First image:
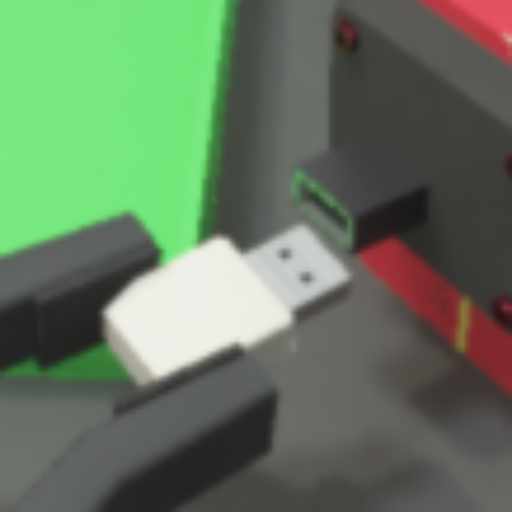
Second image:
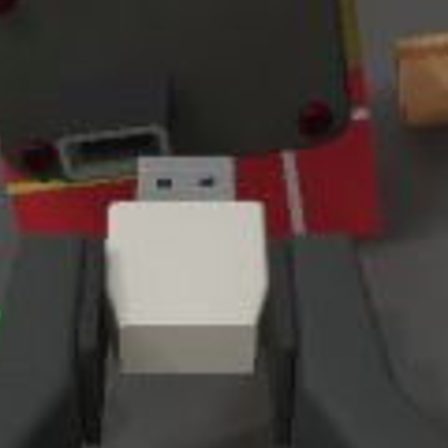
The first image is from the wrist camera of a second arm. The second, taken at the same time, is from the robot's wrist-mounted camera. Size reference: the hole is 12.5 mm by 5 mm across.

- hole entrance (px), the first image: [322, 210]
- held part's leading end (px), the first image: [327, 259]
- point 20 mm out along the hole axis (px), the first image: [209, 260]
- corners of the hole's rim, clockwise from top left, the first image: [298, 176], [348, 219], [347, 245], [298, 202]
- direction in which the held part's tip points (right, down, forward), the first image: [0.82, -0.41, 0.40]
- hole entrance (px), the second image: [114, 152]
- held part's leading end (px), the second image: [185, 168]
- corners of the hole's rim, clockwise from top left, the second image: [64, 142], [158, 130], [164, 162], [71, 174]
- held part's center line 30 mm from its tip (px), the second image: [187, 334]
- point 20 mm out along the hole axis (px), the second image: [107, 242]
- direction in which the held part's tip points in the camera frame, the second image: [-0.01, -0.48, 0.87]
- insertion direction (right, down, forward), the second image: [0.00, -0.41, 0.91]
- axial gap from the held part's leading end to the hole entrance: 6.1 mm
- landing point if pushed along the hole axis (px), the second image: [185, 143]
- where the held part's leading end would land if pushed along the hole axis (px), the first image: [361, 243]
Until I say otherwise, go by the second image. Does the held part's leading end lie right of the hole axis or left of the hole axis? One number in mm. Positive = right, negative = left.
9.3
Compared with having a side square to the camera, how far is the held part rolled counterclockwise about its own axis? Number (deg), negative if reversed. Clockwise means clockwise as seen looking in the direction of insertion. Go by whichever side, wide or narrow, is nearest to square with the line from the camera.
0
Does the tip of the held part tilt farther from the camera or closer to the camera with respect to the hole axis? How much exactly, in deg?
closer, 5 degrees
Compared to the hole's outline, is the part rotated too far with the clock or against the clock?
with
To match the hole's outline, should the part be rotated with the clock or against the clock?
against
